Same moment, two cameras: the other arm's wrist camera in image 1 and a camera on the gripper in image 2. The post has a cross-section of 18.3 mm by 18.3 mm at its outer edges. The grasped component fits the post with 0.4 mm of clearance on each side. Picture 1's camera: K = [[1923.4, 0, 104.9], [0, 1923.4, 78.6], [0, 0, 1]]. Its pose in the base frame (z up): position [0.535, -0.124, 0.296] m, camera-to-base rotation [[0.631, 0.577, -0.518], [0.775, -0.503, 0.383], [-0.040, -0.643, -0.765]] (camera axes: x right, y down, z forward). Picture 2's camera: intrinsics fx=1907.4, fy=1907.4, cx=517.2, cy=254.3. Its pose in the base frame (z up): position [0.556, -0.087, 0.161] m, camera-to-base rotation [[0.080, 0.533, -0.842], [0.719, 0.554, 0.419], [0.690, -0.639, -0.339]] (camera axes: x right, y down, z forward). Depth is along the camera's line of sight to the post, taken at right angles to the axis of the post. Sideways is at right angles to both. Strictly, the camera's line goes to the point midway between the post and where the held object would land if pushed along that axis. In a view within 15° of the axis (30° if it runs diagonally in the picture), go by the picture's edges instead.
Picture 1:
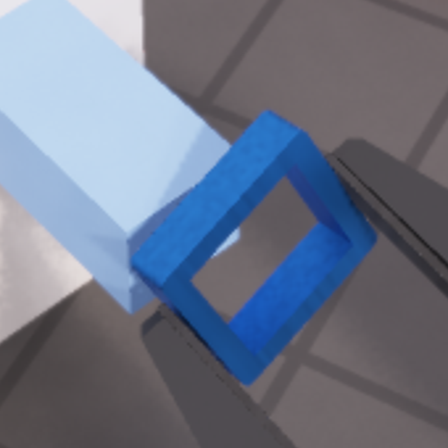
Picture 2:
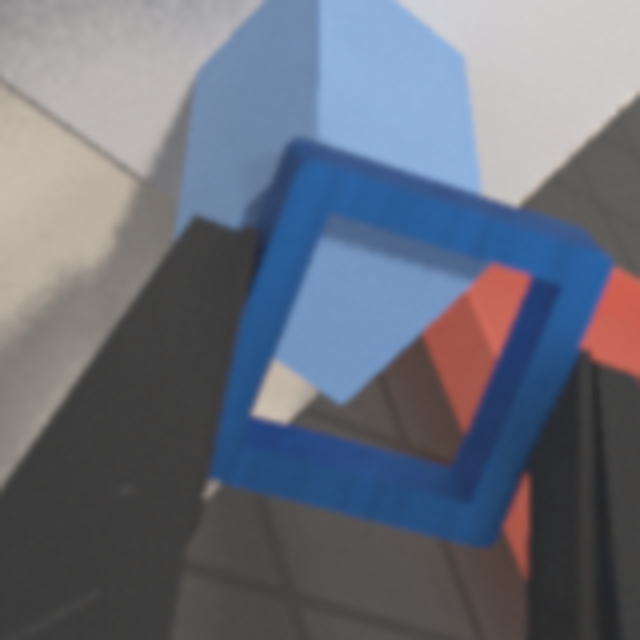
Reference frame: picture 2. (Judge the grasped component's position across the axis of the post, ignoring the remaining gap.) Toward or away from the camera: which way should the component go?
Toward the camera
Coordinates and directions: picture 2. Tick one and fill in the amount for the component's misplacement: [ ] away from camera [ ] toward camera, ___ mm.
Away from camera, 1.6 mm
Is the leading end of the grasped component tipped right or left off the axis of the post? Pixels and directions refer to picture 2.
left
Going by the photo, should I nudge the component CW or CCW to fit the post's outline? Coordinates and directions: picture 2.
Nudge it 19° CW.
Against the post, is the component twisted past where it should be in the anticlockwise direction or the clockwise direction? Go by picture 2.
anticlockwise
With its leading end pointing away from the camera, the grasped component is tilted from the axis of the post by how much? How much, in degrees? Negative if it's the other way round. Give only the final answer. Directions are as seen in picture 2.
12
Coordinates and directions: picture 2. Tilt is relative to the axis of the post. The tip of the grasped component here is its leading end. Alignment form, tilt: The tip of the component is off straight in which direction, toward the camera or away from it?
The tip is off straight by 12° away from the camera.
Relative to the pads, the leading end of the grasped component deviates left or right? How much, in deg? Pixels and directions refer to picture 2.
7° left
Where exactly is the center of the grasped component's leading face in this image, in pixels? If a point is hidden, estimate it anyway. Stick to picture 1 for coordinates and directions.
(240, 237)
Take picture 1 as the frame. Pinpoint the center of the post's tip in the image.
(184, 235)
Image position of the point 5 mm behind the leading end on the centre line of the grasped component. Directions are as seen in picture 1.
(265, 255)
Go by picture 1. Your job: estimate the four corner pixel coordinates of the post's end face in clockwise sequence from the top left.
(126, 232), (239, 153), (237, 239), (131, 315)
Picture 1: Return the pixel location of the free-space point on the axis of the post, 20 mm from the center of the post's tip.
(292, 338)
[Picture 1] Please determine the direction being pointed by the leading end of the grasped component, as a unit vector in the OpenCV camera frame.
[-0.59, -0.39, 0.71]
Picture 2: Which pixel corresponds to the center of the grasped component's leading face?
(385, 331)
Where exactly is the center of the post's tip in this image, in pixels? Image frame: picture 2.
(330, 276)
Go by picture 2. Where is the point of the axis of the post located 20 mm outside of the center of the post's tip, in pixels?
(329, 428)
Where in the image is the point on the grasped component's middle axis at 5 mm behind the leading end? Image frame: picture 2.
(398, 356)
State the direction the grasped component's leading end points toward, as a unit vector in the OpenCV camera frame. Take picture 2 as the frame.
[-0.26, -0.33, 0.91]
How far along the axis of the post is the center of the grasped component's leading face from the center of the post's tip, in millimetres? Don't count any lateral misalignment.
5.7 mm
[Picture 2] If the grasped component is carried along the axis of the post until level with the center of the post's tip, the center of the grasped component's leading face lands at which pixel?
(384, 292)
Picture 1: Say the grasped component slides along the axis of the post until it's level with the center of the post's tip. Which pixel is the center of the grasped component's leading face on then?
(210, 210)
